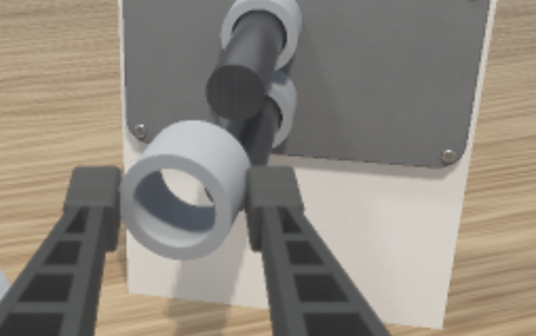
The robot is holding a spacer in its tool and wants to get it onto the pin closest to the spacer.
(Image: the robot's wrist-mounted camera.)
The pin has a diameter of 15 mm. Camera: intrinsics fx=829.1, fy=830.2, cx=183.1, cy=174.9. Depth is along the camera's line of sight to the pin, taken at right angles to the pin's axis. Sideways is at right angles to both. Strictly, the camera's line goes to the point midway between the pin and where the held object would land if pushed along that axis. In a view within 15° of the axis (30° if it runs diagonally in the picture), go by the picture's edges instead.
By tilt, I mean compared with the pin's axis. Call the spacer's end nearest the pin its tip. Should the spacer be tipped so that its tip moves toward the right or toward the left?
Its tip should move toward the left.

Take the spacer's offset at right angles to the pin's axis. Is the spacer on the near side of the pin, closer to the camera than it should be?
No

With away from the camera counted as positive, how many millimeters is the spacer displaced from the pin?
5.2 mm
